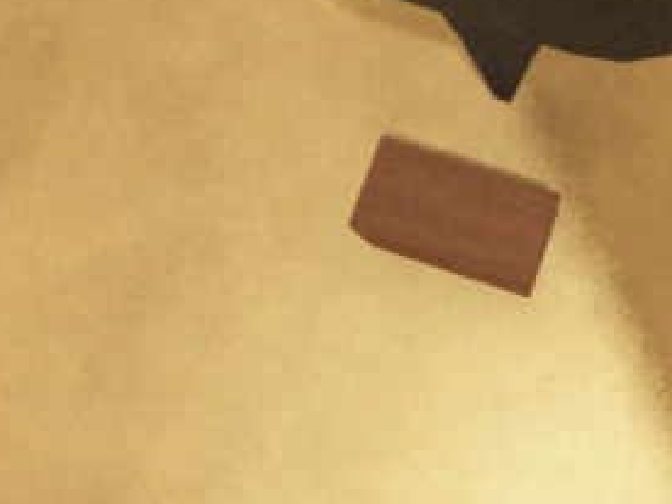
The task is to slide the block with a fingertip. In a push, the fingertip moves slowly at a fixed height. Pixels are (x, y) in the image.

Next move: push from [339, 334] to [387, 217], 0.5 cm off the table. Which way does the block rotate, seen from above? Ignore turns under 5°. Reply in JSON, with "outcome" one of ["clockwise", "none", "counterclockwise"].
{"outcome": "clockwise"}

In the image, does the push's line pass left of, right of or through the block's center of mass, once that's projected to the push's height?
Left of it

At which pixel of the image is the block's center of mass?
[459, 221]

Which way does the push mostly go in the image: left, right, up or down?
up
